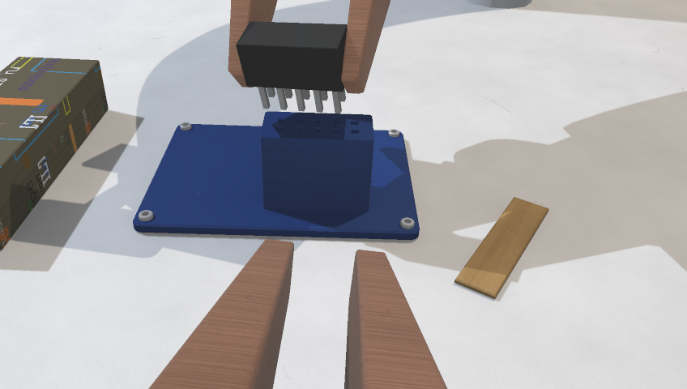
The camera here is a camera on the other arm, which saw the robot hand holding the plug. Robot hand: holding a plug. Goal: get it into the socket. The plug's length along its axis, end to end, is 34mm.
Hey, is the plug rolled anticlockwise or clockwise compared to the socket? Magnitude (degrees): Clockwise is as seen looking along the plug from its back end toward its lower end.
clockwise, 13°
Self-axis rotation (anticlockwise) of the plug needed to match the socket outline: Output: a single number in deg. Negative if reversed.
13
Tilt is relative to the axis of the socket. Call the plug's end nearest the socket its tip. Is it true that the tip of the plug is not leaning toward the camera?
Yes
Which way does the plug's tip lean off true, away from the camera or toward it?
Away
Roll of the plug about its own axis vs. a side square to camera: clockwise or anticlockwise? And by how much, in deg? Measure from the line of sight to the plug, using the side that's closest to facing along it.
clockwise, 22°
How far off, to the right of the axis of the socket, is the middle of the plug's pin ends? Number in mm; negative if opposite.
-6
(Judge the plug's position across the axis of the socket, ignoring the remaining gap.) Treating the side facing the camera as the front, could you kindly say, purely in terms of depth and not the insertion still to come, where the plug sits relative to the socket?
Behind it
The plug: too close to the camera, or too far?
Too far
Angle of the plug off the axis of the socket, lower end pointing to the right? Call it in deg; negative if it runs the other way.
8
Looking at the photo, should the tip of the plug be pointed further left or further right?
It should be pointed further left.
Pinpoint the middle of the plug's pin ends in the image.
(304, 103)
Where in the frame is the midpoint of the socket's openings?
(318, 125)
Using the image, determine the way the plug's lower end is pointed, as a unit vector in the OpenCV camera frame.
[0.10, 0.68, 0.72]
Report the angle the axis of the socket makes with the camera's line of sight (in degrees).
62°
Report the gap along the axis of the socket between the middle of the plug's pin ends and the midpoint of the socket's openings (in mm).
10 mm
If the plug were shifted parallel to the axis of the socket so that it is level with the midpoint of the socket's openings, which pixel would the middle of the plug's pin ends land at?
(304, 123)
